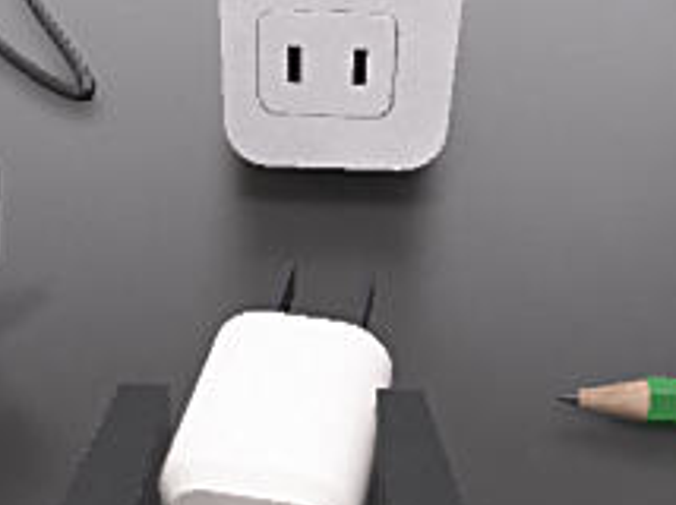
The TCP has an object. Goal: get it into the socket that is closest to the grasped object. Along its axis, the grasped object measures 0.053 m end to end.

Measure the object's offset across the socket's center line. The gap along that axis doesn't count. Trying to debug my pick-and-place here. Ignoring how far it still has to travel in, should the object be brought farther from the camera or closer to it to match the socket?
Closer
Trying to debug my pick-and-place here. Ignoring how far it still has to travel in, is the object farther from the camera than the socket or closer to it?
Farther
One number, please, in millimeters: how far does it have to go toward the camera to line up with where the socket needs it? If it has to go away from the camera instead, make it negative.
+8 mm
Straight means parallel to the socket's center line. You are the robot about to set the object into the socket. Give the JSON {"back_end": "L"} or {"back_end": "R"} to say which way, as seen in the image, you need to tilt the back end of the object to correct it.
{"back_end": "R"}
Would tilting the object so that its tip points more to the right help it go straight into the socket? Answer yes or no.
no
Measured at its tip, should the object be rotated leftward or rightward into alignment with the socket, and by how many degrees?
Leftward, 11.0°
